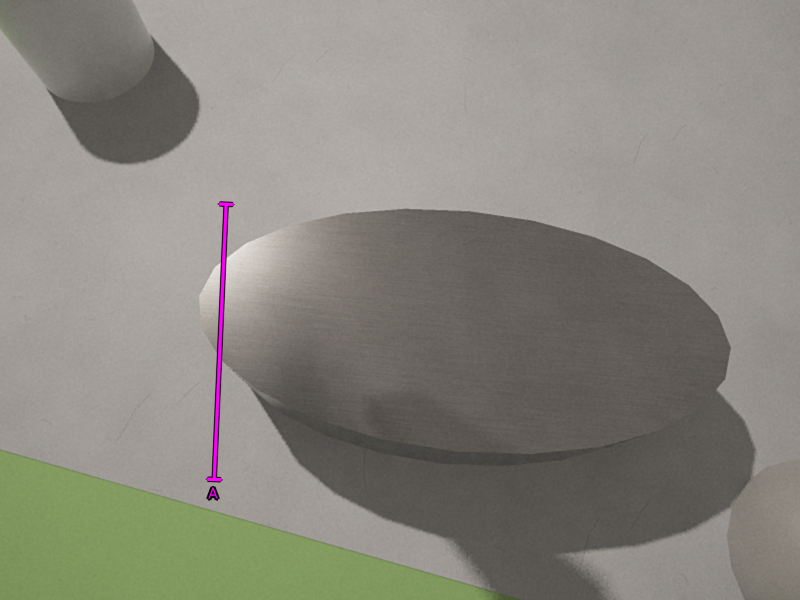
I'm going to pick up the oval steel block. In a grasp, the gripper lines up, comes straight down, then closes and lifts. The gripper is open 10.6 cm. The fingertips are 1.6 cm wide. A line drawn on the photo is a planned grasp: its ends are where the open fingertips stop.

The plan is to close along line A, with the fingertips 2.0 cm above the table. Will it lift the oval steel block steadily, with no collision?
No
